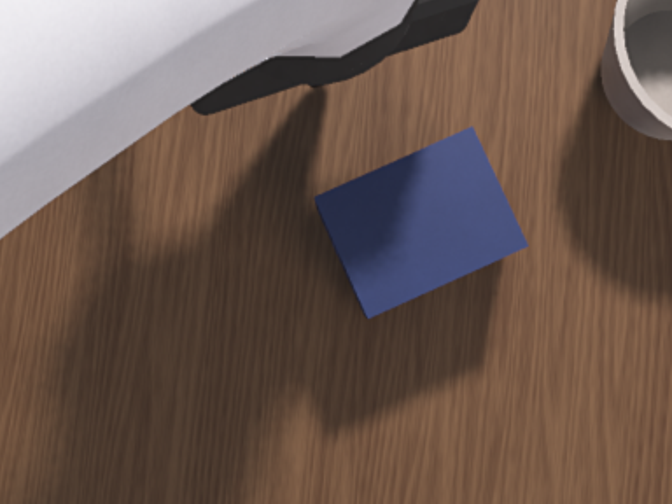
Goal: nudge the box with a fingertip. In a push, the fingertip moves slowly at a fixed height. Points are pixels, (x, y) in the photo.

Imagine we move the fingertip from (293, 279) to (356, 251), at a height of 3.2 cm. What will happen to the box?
It slides along with almost no turn.
